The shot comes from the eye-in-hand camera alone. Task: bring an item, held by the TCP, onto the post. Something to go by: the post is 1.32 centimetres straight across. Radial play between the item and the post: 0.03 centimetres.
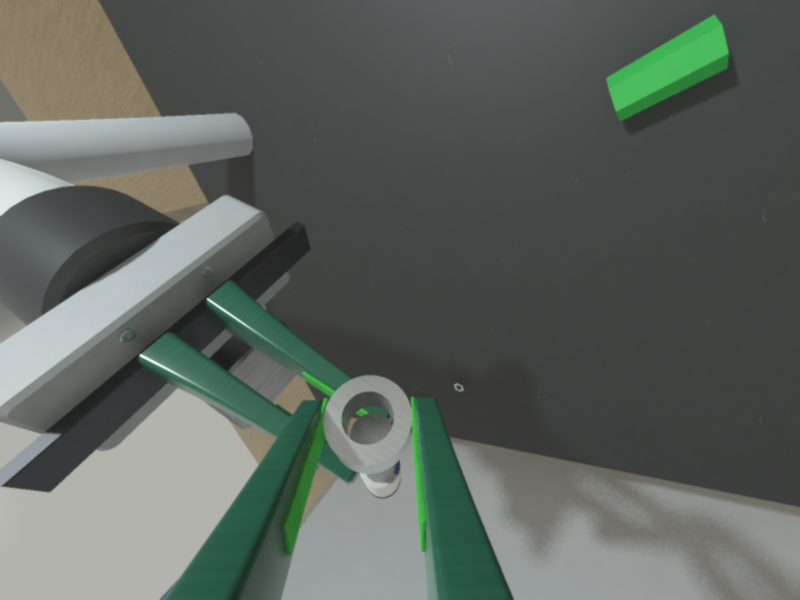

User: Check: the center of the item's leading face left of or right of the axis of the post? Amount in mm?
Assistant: right, 0.1 mm
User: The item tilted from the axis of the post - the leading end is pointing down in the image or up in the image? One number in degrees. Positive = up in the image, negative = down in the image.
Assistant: 0
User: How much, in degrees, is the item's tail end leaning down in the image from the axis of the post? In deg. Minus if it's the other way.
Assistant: 0
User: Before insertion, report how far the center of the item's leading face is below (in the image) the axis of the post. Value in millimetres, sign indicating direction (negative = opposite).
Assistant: -0.2
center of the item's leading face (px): (371, 429)
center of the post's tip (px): (371, 434)
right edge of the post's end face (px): (393, 434)
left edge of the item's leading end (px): (331, 429)
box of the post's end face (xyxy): [349, 412, 393, 458]
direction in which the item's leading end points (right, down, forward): [0.00, 0.60, 0.80]
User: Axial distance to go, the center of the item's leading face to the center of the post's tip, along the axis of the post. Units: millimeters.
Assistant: Unclear when looking along the axis: about 0 to 12 mm. A side view would settle it.
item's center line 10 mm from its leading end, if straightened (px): (368, 419)
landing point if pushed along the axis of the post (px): (372, 433)
